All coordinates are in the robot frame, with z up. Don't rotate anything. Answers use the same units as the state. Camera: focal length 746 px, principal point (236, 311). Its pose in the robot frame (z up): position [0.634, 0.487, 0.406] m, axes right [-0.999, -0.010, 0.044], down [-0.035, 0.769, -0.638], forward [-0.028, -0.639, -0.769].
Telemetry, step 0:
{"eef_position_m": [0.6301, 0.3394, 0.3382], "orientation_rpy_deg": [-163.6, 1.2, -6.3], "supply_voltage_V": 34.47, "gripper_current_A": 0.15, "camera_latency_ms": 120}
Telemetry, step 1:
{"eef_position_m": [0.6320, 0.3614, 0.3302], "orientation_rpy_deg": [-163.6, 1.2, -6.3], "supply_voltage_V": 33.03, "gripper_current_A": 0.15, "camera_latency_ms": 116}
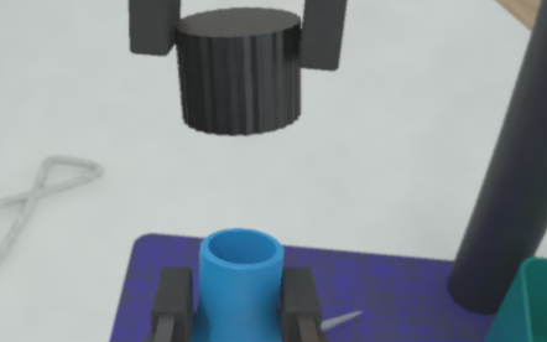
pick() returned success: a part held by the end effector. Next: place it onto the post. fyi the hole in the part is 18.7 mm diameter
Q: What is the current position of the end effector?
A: [0.6320, 0.3614, 0.3302]
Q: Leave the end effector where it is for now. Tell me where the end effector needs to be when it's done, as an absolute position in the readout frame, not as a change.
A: [0.6320, 0.3614, 0.3302]
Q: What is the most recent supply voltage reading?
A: 33.03 V
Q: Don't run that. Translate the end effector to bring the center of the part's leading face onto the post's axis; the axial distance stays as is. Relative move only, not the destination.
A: [-0.0018, 0.0029, 0.0008]
